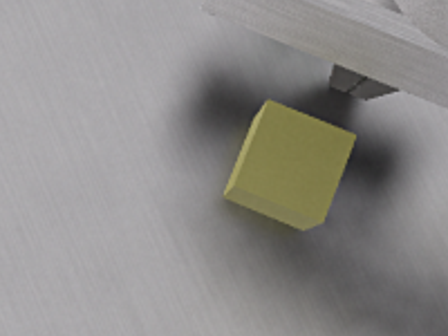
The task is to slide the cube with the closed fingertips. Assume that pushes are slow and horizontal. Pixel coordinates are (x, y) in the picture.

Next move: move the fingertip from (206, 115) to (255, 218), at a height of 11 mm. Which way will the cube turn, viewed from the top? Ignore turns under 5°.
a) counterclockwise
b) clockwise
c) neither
a

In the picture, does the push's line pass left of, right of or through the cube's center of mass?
Left of it

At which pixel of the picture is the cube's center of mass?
(286, 167)

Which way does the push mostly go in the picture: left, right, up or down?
down
